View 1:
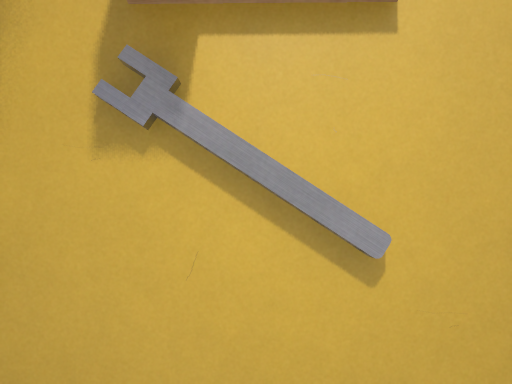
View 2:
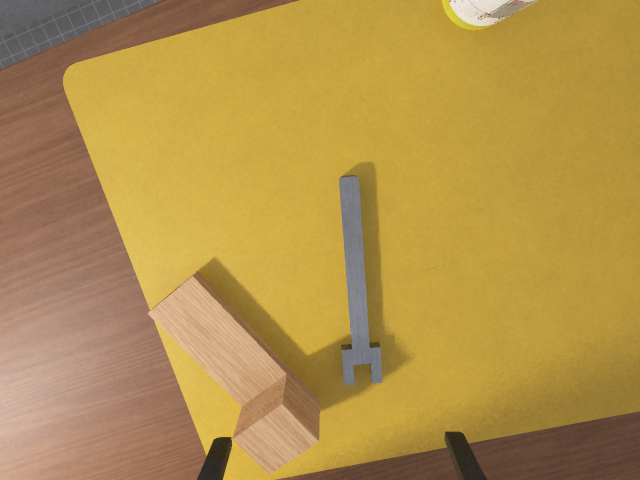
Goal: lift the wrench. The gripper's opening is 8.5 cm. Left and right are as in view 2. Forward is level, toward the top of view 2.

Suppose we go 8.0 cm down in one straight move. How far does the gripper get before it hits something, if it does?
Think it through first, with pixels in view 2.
Path of the gripper's tip: (337, 438) to (333, 337)
Height above the table: 19.4 cm to 11.4 cm
Nothing is in the way.
Answer: All the way
